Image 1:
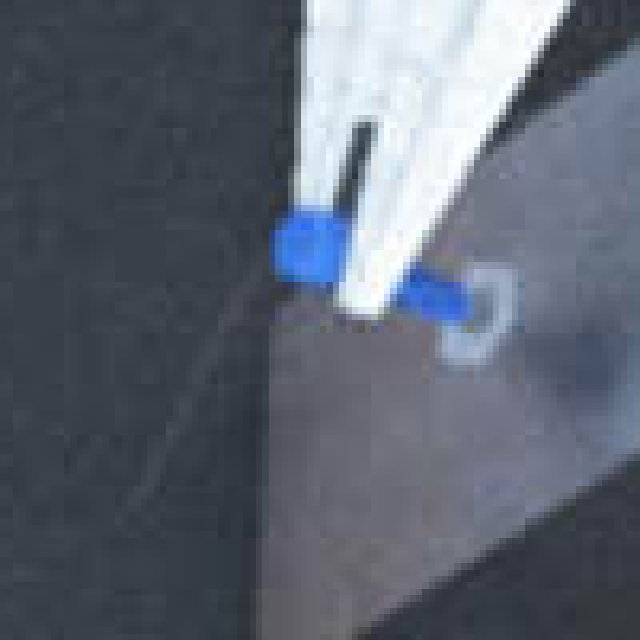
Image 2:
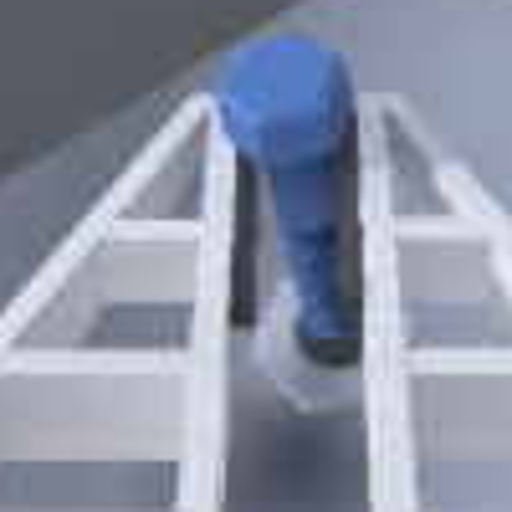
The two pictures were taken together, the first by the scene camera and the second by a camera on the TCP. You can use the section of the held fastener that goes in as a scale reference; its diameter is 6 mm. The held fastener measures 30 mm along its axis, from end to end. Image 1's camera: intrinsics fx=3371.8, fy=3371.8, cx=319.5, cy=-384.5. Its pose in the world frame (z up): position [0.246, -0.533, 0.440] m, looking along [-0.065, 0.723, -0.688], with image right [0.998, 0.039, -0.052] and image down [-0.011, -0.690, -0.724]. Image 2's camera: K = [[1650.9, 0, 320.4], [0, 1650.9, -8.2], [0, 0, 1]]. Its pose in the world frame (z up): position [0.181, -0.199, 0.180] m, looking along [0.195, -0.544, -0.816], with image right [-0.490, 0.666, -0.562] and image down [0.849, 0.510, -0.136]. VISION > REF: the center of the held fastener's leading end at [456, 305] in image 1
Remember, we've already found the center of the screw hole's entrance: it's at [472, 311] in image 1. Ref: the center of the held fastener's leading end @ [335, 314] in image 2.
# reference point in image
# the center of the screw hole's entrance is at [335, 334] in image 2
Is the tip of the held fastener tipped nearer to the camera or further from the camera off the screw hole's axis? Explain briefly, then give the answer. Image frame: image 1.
Tip at [456, 305]
20 mm back along its center line: [349, 261]
If it were straight, that would be at [340, 248]
The difference has a component of 12.0 px nearer to the camera
At about 3.61 px/mm, that's 12.0 / 3.61 = 3.3 mm
Its tail end leans asin(3.3 / 20) = 9° that way, so its tip points further from the camera
So: Further
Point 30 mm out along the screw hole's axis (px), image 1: [297, 226]
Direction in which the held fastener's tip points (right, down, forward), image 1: [0.73, 0.40, 0.55]
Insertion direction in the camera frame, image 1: [0.79, 0.46, 0.40]
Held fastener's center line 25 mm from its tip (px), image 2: [288, 115]
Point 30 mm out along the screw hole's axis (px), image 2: [341, 105]
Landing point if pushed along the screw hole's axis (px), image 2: [335, 332]
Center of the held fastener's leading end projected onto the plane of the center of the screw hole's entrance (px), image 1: [471, 312]

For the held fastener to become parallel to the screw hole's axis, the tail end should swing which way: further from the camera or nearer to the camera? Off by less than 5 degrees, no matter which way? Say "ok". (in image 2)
ok

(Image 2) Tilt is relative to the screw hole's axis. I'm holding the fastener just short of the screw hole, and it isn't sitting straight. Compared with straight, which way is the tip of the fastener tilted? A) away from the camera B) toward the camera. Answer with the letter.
B
